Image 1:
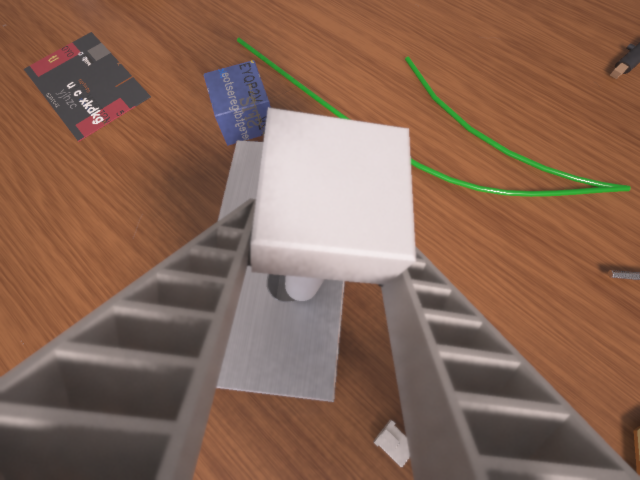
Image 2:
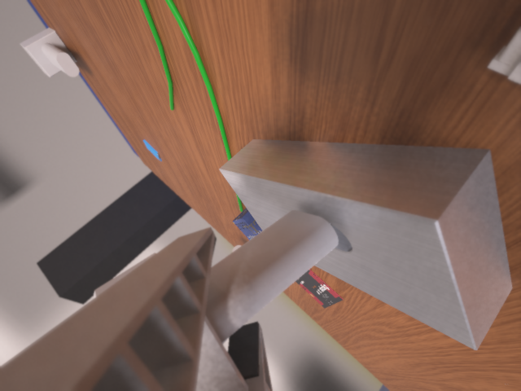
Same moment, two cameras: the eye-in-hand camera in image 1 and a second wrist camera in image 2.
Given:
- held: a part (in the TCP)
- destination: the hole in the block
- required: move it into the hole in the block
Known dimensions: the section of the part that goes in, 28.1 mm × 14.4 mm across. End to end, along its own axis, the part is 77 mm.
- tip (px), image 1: (302, 269)
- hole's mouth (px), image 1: (289, 267)
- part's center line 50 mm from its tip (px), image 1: (321, 222)
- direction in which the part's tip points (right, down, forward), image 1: [-0.16, 0.37, 0.92]
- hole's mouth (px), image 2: (320, 231)
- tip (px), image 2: (311, 227)
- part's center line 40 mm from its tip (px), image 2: (232, 289)
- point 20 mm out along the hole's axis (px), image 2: (289, 266)
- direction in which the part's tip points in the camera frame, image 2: [0.77, -0.50, 0.40]
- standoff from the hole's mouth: 0.3 cm
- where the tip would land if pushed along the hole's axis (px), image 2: (317, 222)
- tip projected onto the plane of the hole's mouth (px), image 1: (303, 271)
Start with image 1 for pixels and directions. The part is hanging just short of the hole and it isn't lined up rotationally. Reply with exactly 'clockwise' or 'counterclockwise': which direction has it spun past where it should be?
counterclockwise
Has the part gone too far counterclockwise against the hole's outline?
Yes
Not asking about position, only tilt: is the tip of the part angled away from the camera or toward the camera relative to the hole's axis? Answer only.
away
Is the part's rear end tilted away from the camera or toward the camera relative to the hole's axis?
toward
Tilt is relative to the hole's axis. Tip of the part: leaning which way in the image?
Left
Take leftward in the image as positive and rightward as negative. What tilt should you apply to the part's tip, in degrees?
-11°
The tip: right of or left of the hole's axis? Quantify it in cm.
right, 0.5 cm
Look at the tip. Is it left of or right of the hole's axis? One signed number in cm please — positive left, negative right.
-0.5
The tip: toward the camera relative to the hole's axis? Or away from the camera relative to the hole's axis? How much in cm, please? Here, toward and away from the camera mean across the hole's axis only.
toward, 0.4 cm
